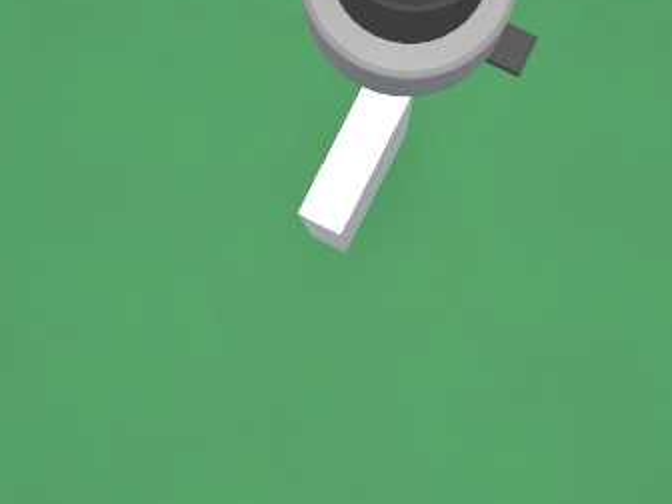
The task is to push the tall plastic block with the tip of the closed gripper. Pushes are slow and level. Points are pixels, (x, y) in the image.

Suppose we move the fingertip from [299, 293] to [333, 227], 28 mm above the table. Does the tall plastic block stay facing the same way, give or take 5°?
Yes.
